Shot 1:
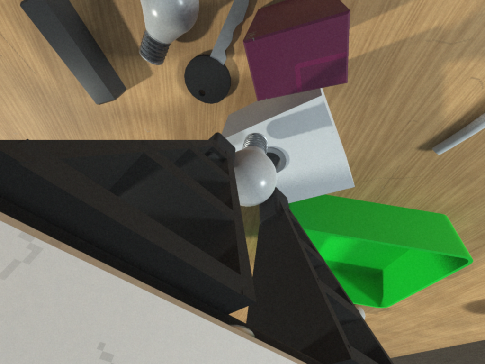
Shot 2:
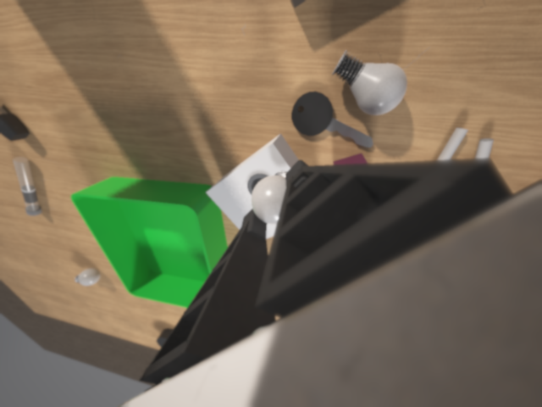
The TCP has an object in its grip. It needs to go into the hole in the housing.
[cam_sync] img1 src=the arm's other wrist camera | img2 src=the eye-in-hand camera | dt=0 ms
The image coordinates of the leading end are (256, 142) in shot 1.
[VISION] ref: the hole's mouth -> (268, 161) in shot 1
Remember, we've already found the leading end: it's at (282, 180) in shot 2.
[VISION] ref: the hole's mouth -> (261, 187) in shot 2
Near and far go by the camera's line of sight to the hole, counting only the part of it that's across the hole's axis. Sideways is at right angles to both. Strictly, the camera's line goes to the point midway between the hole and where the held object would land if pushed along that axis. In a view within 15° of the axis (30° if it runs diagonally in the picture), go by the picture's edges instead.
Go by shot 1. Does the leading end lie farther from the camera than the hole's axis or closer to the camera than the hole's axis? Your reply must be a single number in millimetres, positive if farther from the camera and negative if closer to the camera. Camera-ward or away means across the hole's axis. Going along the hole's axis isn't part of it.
-15.6
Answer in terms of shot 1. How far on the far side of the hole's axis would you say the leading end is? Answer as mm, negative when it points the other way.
-15.6
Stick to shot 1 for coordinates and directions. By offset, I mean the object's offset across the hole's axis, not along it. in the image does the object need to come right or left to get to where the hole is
right
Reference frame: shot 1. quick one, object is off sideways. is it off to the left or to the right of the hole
to the left
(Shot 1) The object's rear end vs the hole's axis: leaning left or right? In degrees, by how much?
2° left
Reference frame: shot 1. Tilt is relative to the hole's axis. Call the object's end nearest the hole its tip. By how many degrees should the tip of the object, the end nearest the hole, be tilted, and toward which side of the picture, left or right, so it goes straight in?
2° to the left
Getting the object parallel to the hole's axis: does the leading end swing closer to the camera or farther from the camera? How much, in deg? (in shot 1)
2° closer
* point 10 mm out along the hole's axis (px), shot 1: (267, 174)
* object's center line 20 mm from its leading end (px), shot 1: (250, 168)
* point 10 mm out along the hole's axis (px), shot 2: (256, 194)
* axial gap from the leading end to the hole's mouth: 4.8 mm
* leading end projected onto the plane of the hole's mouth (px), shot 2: (284, 176)
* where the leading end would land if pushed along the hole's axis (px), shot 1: (257, 136)
